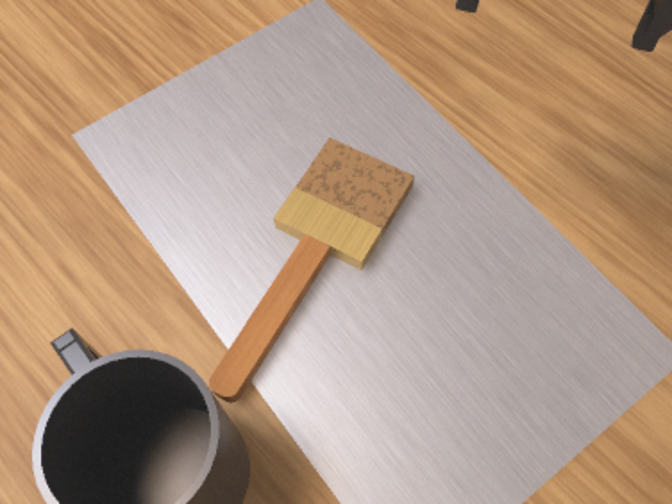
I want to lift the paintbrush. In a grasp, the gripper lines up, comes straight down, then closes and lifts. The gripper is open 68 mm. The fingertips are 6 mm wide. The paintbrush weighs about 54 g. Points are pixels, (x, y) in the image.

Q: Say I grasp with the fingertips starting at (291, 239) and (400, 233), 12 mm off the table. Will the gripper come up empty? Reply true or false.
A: true
